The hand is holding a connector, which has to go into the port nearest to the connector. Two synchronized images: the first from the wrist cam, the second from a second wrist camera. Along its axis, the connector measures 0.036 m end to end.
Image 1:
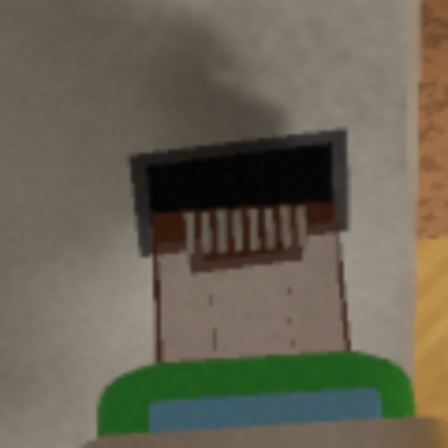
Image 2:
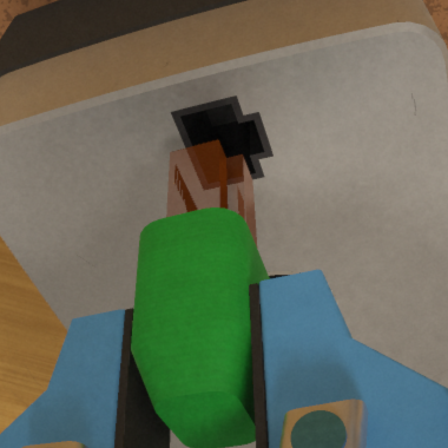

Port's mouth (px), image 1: [241, 193]
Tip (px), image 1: [246, 241]
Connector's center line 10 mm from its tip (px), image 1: [253, 358]
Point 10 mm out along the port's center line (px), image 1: [262, 299]
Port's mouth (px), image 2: [219, 145]
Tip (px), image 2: [208, 176]
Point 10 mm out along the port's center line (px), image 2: [216, 190]
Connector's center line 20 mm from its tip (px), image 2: [208, 295]
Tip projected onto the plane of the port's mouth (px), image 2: [210, 149]
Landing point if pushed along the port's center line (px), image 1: [234, 178]
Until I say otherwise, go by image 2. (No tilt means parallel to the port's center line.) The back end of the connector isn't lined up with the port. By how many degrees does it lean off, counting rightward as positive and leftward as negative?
+3.2°
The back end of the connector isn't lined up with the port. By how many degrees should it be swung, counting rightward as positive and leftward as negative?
-3.2°
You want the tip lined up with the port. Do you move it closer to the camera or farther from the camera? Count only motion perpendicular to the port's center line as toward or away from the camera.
Closer
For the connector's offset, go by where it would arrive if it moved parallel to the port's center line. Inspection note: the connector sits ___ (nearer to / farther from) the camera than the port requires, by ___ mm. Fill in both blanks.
Farther from, 1 mm
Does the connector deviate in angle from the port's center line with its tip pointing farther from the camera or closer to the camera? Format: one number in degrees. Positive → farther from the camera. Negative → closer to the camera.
-4.5
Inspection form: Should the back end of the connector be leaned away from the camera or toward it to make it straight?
The back end should be leaned 4.5° toward the camera.
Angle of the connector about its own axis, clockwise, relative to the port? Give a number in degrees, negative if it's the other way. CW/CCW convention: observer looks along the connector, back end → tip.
0.0
